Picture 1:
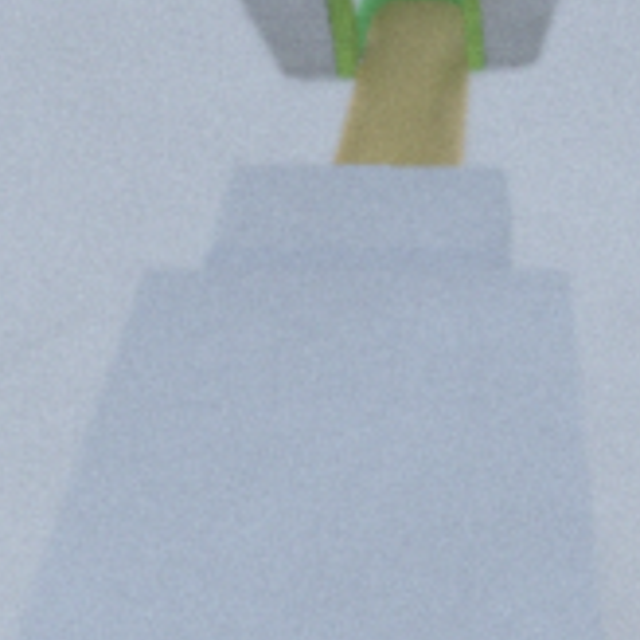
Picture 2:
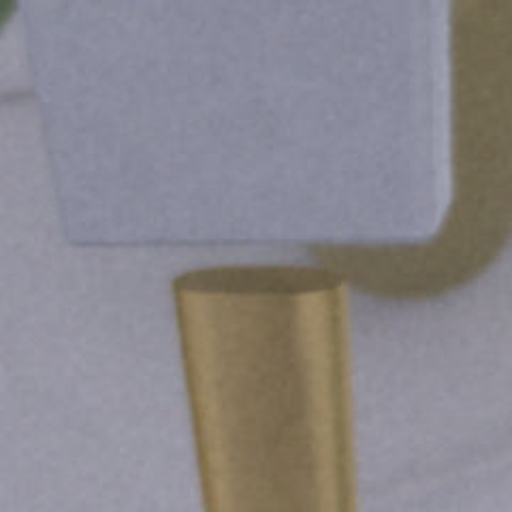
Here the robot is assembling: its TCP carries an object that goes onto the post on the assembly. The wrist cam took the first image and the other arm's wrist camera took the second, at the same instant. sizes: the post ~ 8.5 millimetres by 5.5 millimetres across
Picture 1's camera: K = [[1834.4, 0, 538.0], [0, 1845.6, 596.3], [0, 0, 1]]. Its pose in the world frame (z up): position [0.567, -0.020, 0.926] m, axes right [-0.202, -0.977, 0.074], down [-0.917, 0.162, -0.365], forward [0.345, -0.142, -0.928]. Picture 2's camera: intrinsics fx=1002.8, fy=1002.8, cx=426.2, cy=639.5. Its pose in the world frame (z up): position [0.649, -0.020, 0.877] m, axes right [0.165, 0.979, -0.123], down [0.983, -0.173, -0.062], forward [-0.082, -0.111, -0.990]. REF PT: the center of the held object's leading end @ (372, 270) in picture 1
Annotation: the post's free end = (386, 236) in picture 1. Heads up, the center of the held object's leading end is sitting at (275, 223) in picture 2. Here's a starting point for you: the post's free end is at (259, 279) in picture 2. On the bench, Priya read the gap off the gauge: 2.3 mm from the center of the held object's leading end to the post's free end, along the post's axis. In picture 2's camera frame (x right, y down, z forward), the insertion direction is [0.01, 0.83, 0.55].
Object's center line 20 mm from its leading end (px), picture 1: (353, 437)
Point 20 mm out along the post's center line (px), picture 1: (361, 377)
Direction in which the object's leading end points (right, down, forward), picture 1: [-0.03, -0.57, 0.82]
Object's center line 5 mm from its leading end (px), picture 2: (264, 105)
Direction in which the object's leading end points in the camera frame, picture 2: [0.02, 0.86, 0.51]
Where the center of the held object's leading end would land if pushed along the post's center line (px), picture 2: (279, 273)
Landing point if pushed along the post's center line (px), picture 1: (374, 255)
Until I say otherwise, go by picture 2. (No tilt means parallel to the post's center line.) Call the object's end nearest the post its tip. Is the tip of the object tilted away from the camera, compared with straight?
No
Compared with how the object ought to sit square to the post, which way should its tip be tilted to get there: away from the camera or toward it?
Away from the camera
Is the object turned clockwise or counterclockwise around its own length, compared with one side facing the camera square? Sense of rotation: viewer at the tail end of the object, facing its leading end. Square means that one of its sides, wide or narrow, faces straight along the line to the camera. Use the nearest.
Clockwise
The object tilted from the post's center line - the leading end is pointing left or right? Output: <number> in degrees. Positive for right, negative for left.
0
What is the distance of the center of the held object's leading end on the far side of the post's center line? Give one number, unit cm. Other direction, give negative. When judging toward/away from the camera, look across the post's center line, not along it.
0.10
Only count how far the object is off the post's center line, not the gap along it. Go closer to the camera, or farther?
Closer.
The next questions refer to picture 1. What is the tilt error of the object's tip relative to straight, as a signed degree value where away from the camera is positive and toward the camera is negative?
-3°
